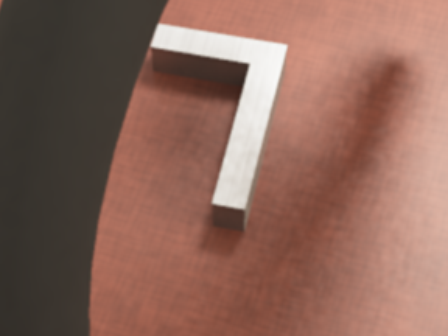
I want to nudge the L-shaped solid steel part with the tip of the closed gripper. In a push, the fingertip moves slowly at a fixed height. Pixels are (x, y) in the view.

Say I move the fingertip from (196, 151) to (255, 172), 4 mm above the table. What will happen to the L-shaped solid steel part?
It slides, and turns counterclockwise by about 15° (seen from above).

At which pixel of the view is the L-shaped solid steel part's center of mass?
(234, 106)

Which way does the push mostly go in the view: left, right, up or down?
right
